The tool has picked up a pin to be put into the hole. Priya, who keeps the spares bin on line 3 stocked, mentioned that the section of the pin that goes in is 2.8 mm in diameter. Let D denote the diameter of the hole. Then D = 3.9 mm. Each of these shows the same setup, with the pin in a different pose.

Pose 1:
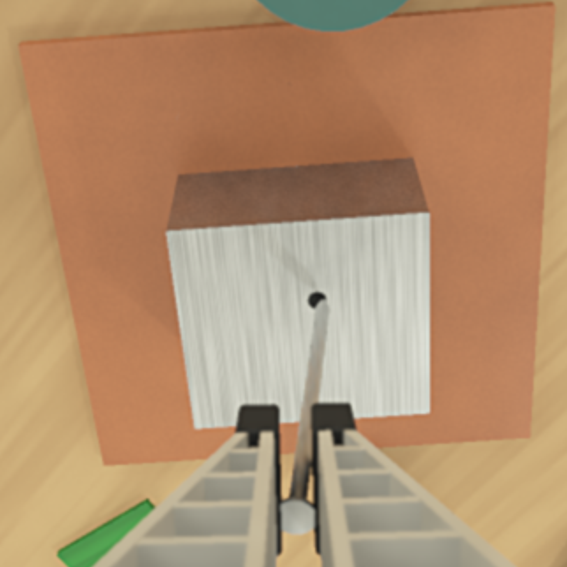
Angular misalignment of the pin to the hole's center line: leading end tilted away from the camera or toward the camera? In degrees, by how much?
away, 1°
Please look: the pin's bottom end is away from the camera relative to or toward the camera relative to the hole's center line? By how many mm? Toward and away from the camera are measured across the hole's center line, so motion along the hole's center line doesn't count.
toward, 0.8 mm
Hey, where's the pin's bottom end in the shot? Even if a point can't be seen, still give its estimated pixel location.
[324, 299]
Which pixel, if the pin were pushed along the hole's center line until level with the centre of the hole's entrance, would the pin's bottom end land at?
[323, 296]
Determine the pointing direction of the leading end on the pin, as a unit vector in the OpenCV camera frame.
[0.07, -0.58, 0.81]
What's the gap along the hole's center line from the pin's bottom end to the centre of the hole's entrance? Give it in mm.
1.7 mm

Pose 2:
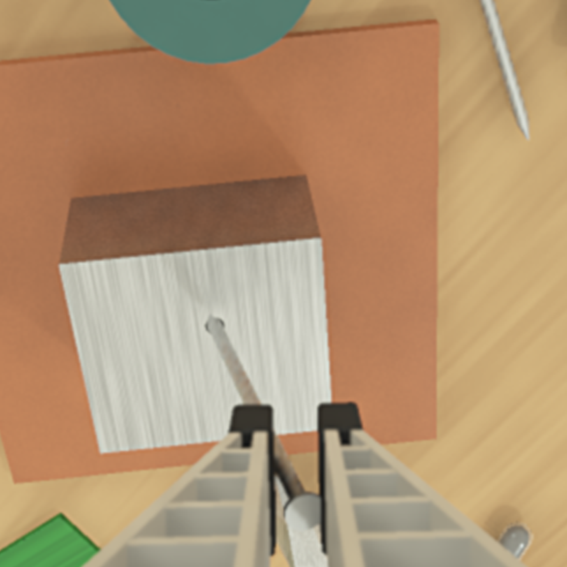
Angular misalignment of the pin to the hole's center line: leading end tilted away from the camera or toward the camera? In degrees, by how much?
away, 5°
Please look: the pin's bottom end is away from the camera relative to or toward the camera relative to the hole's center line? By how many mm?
toward, 3.3 mm
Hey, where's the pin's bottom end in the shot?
[209, 315]
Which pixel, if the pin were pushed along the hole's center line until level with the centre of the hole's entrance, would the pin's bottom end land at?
[209, 311]
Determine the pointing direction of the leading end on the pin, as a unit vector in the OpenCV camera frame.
[-0.26, -0.53, 0.81]
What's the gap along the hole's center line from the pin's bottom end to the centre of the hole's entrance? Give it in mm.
1.7 mm

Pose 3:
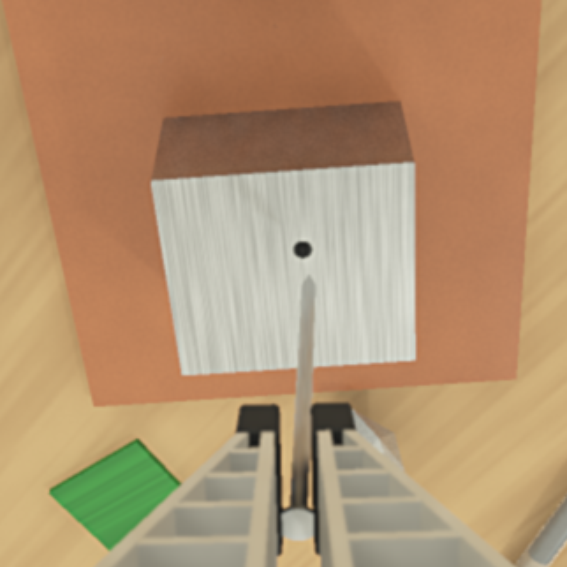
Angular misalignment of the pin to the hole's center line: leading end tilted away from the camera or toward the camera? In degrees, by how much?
0°
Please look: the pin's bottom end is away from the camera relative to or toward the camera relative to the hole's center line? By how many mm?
away, 1.3 mm
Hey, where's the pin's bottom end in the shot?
[309, 275]
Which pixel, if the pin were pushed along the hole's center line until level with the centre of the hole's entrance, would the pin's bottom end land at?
[308, 255]
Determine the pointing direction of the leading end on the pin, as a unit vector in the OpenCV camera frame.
[0.03, -0.65, 0.76]
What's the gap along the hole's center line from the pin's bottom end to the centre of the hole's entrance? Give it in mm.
8.4 mm

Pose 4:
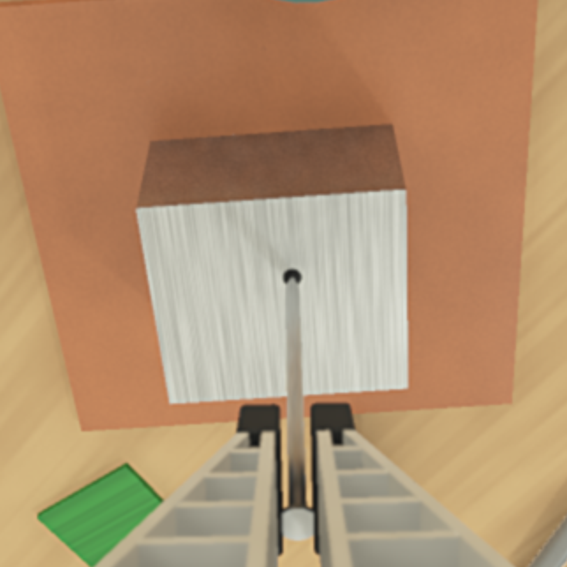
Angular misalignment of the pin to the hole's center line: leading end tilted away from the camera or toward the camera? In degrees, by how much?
0°
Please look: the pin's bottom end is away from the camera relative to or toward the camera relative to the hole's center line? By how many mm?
0.0 mm
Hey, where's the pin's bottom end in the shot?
[292, 277]
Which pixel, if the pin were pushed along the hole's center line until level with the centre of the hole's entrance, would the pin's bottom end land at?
[292, 277]
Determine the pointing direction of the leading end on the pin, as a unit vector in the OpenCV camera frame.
[-0.02, -0.64, 0.76]
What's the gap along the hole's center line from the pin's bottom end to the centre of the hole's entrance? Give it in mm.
0.1 mm

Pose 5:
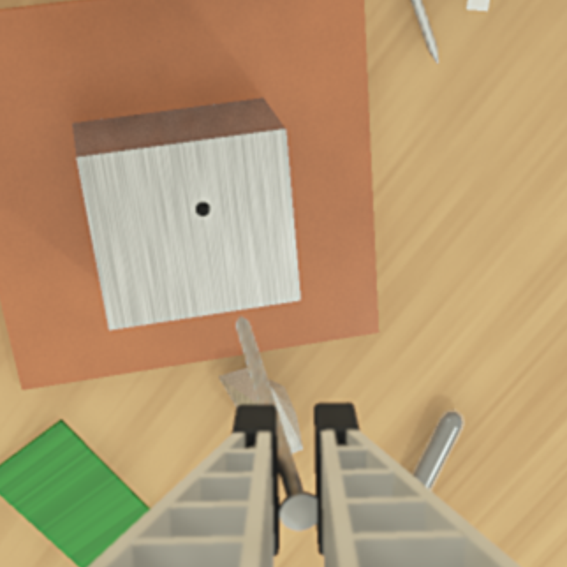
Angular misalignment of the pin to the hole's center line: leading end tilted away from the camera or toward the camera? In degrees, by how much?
away, 1°
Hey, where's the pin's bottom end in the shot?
[240, 316]
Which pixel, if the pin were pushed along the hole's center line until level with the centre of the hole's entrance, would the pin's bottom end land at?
[198, 209]
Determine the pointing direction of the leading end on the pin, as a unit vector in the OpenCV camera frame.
[-0.17, -0.53, 0.83]
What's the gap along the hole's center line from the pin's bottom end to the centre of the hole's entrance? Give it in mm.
66.8 mm

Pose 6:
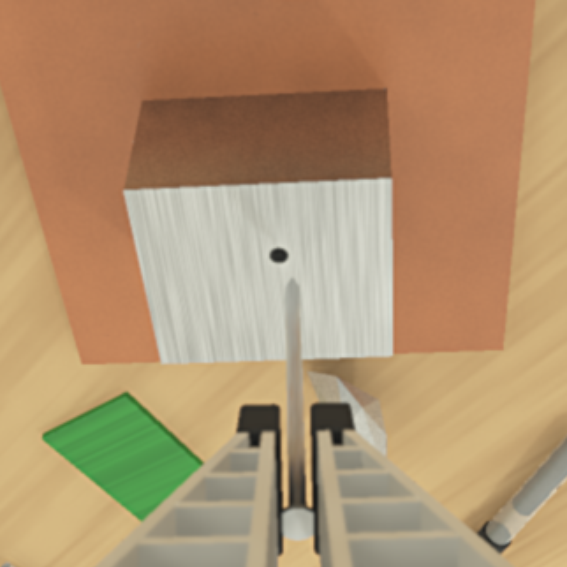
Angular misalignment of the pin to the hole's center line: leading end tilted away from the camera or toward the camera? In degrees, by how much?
away, 10°
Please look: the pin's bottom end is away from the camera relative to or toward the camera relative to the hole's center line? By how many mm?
away, 0.7 mm
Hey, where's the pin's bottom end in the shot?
[292, 277]
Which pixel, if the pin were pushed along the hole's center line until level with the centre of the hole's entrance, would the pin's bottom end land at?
[292, 259]
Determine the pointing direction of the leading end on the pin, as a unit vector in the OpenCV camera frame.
[-0.02, -0.64, 0.76]
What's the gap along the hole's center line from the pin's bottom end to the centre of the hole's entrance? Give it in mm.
5.8 mm

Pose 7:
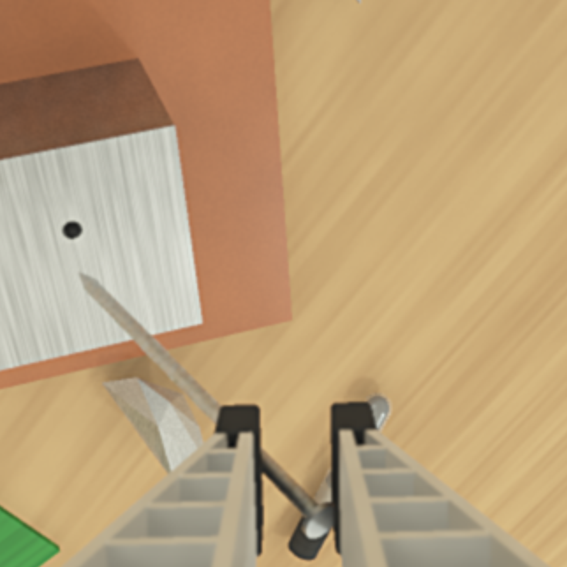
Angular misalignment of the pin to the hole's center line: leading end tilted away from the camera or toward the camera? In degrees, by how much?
toward, 8°
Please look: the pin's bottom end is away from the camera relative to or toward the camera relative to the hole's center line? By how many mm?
away, 0.4 mm
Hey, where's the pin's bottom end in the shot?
[78, 272]
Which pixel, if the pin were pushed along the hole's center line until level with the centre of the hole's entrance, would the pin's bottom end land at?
[65, 234]
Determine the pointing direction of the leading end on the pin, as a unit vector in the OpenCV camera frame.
[-0.60, -0.61, 0.51]
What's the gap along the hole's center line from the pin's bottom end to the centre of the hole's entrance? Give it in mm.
14.1 mm

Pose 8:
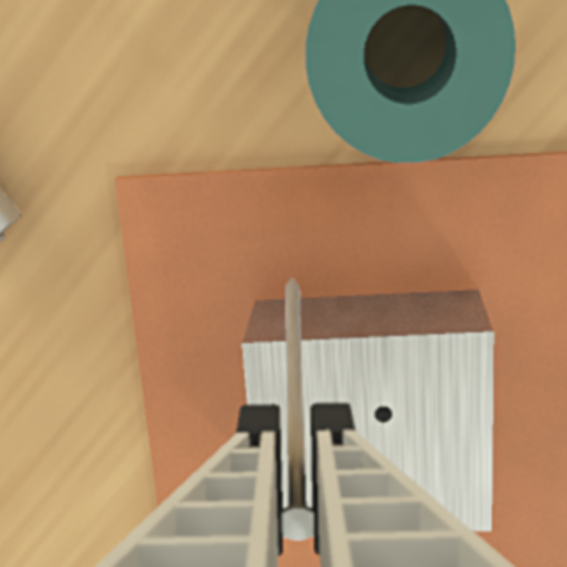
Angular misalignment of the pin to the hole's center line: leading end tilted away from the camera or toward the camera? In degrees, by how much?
toward, 14°
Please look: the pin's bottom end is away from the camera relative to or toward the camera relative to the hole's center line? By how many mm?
toward, 28.3 mm
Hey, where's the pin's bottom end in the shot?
[292, 277]
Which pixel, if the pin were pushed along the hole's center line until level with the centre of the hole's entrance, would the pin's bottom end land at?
[292, 276]
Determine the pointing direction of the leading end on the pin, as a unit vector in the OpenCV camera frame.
[-0.02, -0.64, 0.76]
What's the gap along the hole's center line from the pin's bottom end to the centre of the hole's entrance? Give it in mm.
1.3 mm
